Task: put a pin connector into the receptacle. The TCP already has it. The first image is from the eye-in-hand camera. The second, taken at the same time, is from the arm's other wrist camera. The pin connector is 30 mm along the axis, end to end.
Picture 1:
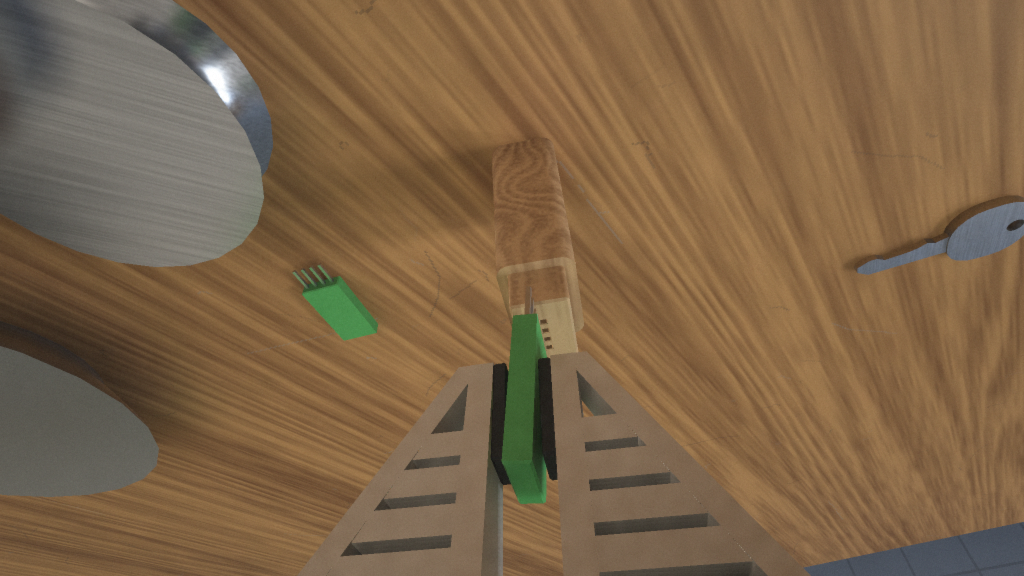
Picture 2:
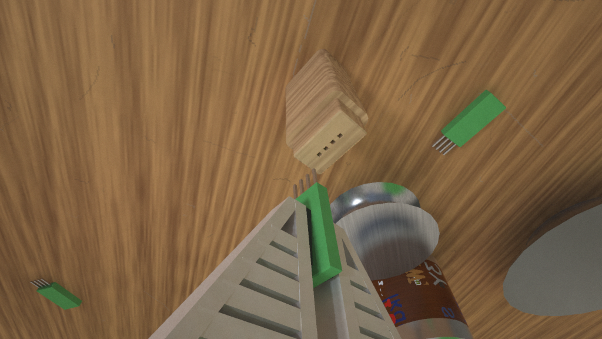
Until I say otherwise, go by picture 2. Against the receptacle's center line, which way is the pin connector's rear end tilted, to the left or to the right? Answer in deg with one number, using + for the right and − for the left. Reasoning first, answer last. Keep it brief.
Tip at [304, 177]
30 mm back along its center line: [316, 281]
If it were straight, that would be at [312, 272]
The difference has a component of 2.4 px to the right
At about 5.04 px/mm, that's 2.4 / 5.04 = 0.5 mm
Its rear end leans asin(0.5 / 30) = 1° that way, so its tip points to the left
Final answer: 1

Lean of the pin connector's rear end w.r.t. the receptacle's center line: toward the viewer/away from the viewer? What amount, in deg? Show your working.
Tip at [304, 177]
30 mm back along its center line: [316, 281]
If it were straight, that would be at [312, 272]
The difference has a component of 10.1 px away from the viewer
At about 3.01 px/mm, that's 10.1 / 3.01 = 3.4 mm
Its rear end leans asin(3.4 / 30) = 7° that way, so its tip points toward the viewer
Final answer: away, 7°

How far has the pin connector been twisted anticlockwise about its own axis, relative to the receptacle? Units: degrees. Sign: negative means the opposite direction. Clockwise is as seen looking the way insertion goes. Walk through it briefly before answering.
Across its tip, its midline runs from [293, 186] to [314, 168]
Matched to the receptacle, that would run from [293, 186] to [314, 168]
So it's rolled about 0°
Final answer: 0

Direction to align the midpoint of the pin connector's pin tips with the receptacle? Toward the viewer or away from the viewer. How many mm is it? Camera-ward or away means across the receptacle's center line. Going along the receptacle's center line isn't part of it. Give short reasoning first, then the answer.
Picture 2: tip at [304, 177], receptacle at [329, 145]
Picture 1: tip at [532, 304], receptacle at [546, 335]
Let g be the gap along the axis, d the offset away from picture 2's camera, and s the offset to the right in picture 2
s ≈ -8.0 mm
In picture 2 it looks 6.9 mm out along the axis: 0.55 g + 0.83 d + 0.08 s = 6.9
In picture 1 it looks -5.1 mm out along the axis: 0.79 g - 0.35 d + 0.49 s = -5.1
Solving: g = 2.0 mm, d = 7.8 mm
Final answer: toward, 7.8 mm
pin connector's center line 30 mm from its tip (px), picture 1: [525, 484]
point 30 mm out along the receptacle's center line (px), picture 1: [566, 505]
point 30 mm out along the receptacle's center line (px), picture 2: [348, 232]
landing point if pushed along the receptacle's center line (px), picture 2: [303, 173]
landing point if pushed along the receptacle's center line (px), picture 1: [531, 295]

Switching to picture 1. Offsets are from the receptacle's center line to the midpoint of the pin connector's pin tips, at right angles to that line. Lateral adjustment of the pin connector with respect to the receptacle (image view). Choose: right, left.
Right

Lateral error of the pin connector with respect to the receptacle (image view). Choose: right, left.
Left

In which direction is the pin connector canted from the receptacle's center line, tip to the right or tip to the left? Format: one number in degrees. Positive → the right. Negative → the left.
6

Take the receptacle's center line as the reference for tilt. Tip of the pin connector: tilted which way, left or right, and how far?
6° to the right
